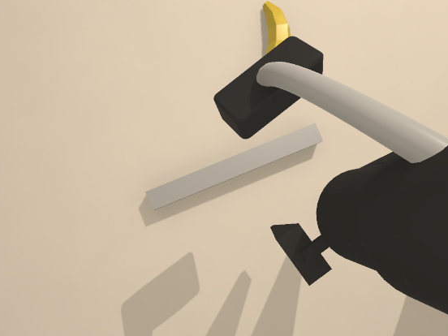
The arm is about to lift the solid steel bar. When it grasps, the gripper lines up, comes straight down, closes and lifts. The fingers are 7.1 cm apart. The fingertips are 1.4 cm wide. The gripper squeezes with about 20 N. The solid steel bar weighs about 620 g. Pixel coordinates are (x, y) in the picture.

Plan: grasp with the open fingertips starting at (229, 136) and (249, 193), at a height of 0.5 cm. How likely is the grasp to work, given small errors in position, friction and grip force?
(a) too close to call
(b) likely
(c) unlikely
b
